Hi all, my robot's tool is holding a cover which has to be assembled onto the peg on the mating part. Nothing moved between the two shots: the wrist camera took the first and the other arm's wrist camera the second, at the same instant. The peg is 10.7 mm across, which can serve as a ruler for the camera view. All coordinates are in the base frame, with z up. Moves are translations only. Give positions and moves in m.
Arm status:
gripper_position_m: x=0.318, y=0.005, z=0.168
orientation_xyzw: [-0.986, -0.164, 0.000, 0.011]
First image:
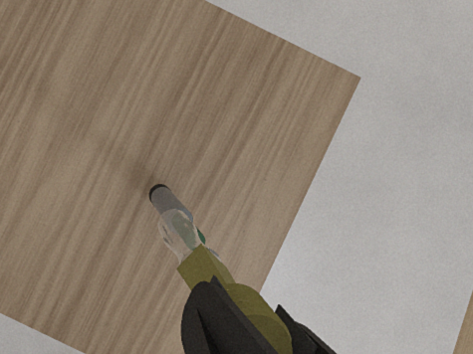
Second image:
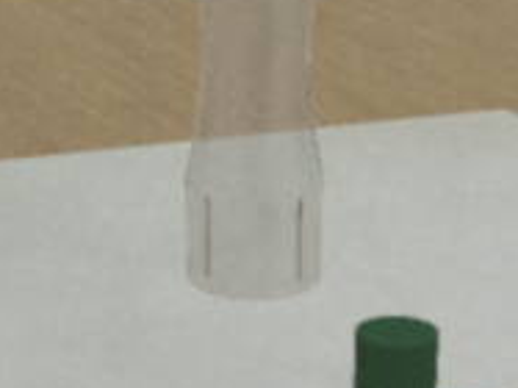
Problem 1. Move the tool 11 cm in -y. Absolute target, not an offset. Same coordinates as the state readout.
x=0.318, y=-0.105, z=0.168
